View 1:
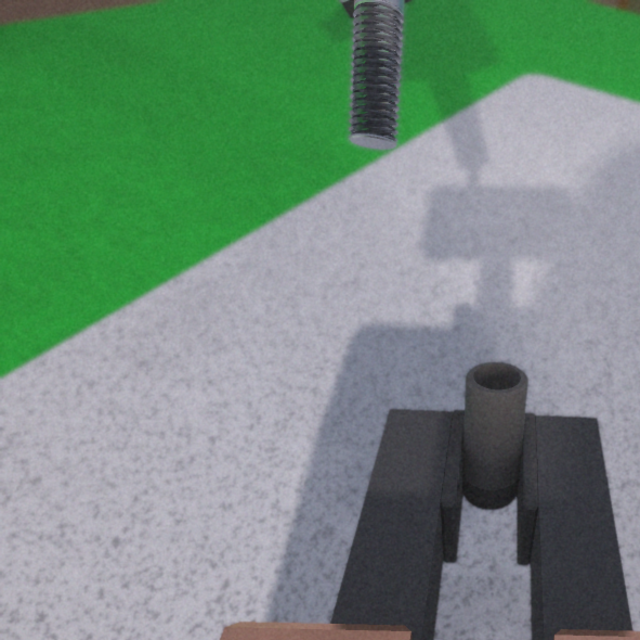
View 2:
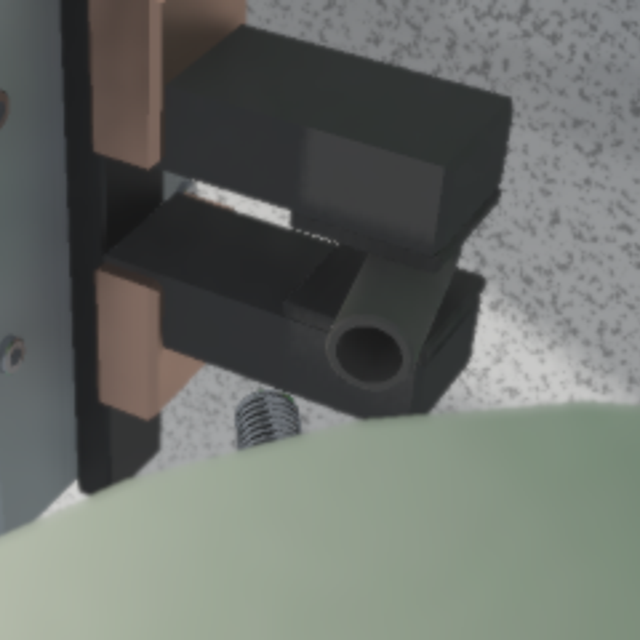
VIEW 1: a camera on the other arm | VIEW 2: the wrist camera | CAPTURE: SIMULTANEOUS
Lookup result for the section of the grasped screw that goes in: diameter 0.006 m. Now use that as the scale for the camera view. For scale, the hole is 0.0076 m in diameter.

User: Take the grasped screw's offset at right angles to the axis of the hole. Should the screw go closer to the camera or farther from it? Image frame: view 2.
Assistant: Farther
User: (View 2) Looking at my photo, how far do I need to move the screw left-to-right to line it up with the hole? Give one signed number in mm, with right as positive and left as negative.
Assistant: +7 mm
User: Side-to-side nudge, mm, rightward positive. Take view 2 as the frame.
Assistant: 7 mm
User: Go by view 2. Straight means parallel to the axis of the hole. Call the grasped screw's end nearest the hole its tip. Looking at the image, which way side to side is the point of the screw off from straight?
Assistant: Left
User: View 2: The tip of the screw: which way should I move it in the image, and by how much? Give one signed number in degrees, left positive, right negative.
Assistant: -21°
